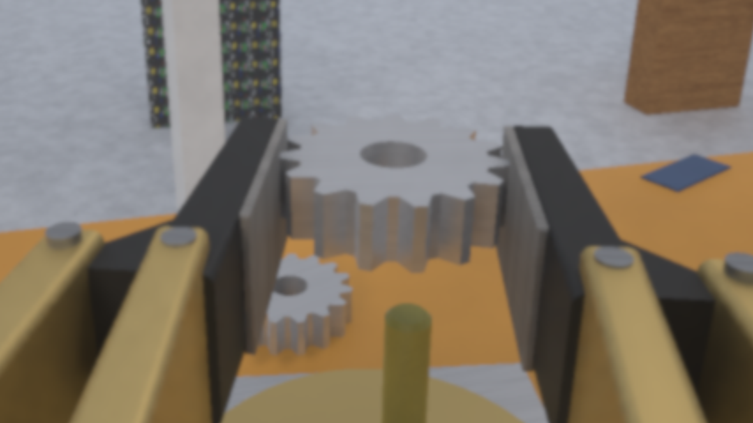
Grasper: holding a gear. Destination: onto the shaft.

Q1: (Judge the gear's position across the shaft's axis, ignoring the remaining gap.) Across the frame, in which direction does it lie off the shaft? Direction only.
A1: left
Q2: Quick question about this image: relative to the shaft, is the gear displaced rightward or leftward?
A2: It's displaced leftward.
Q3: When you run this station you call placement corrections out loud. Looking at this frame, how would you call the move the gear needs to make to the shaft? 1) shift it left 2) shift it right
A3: 2
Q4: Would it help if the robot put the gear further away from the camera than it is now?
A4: Yes
